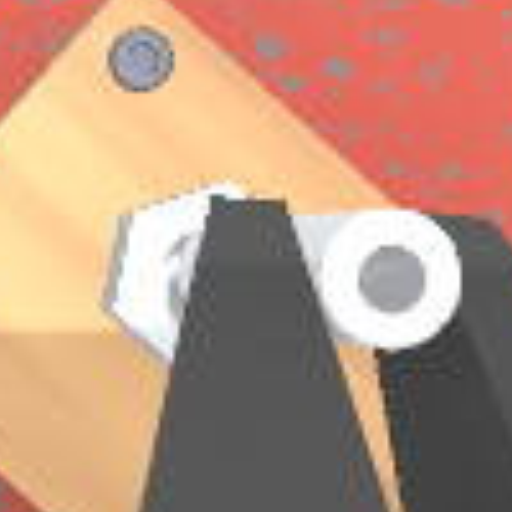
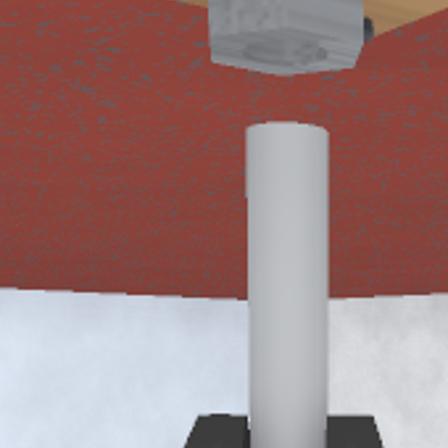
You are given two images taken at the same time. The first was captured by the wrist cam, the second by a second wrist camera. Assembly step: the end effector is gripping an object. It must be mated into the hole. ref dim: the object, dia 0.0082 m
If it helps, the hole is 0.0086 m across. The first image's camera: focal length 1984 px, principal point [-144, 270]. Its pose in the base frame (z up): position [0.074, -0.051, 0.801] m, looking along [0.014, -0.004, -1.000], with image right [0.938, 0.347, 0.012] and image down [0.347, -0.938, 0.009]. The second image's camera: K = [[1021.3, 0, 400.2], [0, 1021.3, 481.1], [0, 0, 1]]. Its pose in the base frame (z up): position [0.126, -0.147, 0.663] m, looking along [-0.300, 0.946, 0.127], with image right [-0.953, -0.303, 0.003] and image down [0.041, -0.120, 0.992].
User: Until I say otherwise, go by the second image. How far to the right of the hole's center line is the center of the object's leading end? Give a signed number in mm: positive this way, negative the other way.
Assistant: 0.1

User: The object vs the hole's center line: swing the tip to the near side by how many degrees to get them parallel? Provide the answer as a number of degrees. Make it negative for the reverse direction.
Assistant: 0

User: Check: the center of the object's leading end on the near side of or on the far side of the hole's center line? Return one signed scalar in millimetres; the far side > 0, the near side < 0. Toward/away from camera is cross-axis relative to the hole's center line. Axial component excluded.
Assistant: 0.7

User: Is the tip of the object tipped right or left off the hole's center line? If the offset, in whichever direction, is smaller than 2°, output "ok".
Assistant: ok
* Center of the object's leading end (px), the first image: [227, 271]
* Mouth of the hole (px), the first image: [209, 279]
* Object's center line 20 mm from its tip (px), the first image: [286, 274]
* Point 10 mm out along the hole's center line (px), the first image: [233, 281]
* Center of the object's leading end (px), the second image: [287, 131]
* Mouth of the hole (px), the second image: [285, 53]
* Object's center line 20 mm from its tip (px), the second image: [288, 331]
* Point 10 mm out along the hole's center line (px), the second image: [286, 157]
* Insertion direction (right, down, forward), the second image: [0.00, -0.99, -0.13]
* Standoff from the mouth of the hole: 7.3 mm
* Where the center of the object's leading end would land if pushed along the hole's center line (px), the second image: [285, 55]
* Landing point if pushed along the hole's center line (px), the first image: [210, 270]
